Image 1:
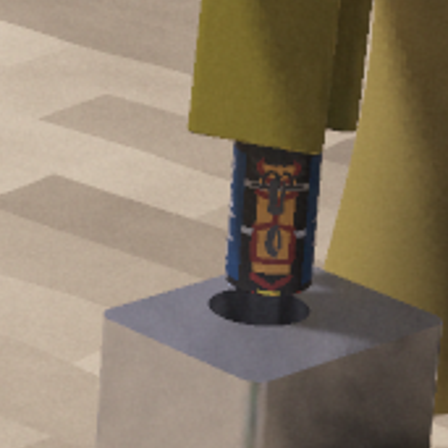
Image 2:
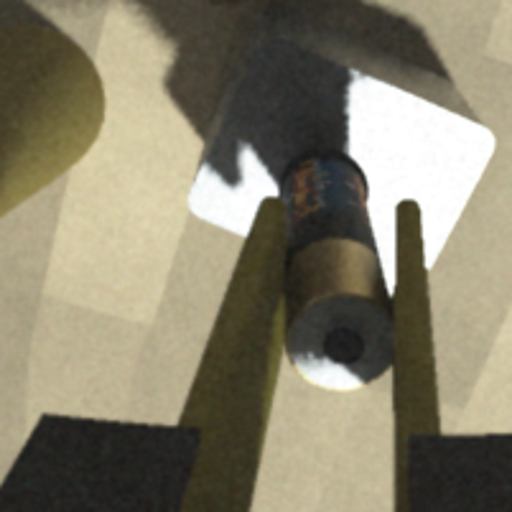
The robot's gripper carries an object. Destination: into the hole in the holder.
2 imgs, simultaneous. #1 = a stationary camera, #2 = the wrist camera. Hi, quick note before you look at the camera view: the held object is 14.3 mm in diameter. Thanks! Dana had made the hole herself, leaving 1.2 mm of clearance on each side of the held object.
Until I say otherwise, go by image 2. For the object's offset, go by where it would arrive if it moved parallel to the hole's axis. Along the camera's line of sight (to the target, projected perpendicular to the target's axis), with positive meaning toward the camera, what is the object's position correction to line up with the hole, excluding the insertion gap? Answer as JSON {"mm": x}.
{"mm": -1}
